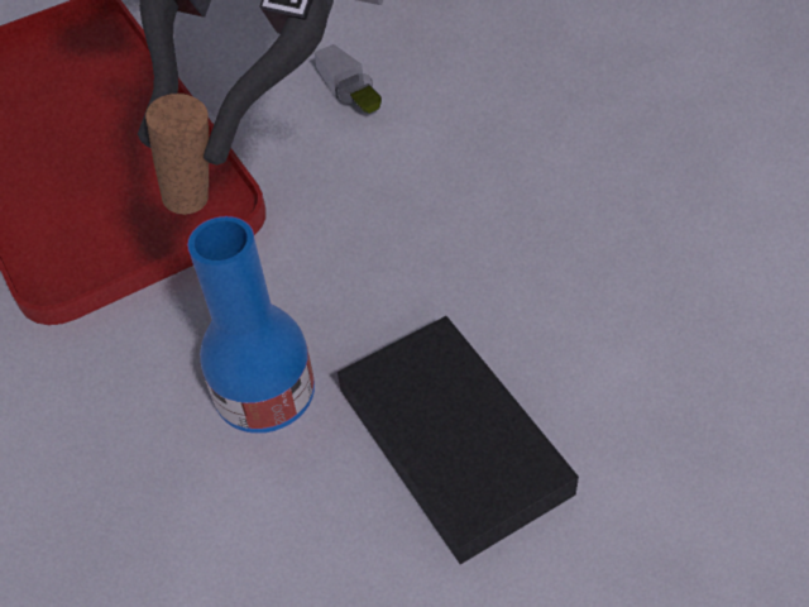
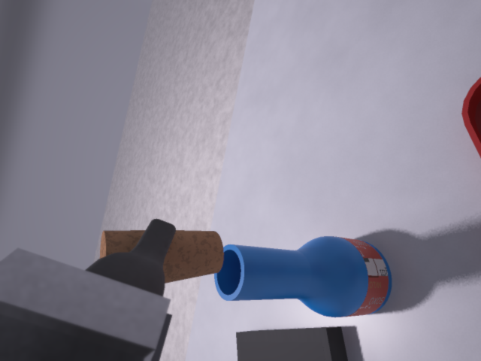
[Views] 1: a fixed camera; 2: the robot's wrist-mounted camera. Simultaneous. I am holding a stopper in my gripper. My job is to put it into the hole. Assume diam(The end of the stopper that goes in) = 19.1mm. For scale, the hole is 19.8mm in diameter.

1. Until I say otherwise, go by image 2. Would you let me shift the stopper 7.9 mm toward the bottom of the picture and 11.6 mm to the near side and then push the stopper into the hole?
No. That move goes the wrong way. Tilt the stopper's tail end 8 degrees toward the top of the picture and 6 degrees to the near side, pivoting on its tip. Shift the stopper 7.9 mm toward the bottom of the picture and 11.6 mm to the far side. Then guide it straight in.
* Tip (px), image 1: (185, 196)
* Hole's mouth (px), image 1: (220, 240)
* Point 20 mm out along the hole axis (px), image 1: (209, 202)
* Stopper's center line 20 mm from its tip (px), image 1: (181, 158)
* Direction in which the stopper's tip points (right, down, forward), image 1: [-0.11, 0.58, 0.81]
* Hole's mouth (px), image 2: (228, 271)
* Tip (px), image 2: (214, 251)
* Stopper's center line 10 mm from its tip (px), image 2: (190, 253)
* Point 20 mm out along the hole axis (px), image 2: (188, 270)
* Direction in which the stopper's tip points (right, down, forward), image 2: [0.86, 0.04, 0.50]
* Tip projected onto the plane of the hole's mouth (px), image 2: (244, 254)
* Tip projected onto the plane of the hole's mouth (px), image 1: (193, 225)
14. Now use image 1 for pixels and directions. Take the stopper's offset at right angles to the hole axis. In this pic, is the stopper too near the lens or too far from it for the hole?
Too far
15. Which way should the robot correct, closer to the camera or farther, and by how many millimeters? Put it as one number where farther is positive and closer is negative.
-11.7 mm
